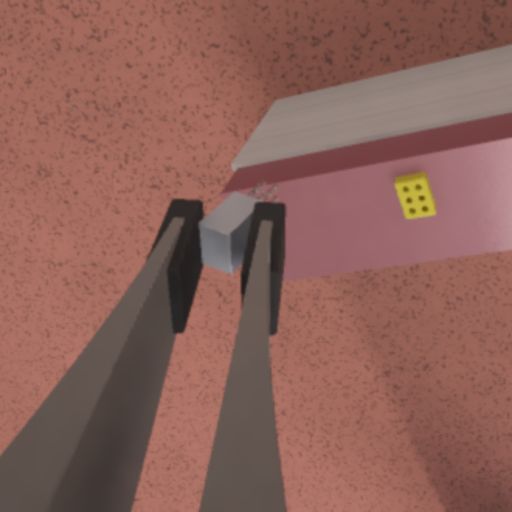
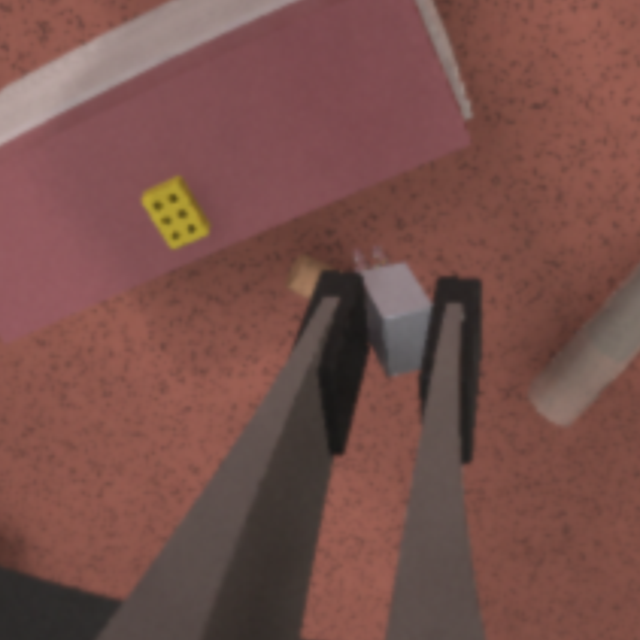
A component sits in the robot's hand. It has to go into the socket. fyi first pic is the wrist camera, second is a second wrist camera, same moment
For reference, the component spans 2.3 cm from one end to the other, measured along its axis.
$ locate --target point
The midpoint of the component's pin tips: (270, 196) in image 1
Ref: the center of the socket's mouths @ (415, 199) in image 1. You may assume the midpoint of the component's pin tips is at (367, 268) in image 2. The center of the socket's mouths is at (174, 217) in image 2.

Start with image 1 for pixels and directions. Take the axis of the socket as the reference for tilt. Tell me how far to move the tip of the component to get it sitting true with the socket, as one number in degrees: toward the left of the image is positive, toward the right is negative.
14°
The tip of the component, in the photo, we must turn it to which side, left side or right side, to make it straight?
left
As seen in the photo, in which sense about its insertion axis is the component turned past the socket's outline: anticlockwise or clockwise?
clockwise
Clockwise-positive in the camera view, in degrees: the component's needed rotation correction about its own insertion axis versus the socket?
-22°
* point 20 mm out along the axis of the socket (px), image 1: (408, 245)
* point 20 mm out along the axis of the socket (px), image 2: (156, 277)
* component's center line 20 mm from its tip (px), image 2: (403, 331)
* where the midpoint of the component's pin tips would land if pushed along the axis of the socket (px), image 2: (365, 226)
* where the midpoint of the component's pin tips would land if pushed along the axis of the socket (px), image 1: (285, 167)
